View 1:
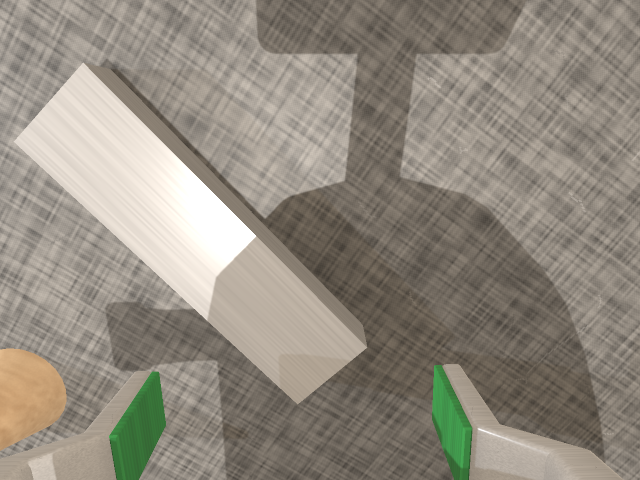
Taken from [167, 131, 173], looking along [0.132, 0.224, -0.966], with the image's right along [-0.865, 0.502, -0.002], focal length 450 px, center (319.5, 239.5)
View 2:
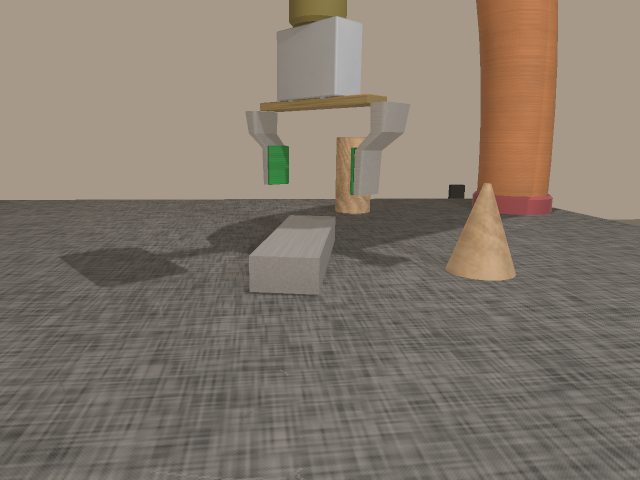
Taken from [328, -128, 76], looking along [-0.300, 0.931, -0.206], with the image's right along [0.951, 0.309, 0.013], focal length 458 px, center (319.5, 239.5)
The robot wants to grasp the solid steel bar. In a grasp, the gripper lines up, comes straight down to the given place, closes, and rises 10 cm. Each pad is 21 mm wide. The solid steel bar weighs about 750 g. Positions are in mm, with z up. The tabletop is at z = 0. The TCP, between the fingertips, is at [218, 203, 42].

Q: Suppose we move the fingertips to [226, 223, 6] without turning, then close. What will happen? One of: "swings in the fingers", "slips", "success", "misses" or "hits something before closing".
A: slips

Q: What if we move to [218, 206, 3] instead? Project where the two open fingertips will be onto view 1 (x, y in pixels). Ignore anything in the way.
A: [198, 345] and [412, 340]

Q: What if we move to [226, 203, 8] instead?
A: [175, 356] and [394, 351]

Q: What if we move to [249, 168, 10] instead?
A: [72, 314] and [299, 309]

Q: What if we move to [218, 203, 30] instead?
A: [174, 377] and [424, 371]
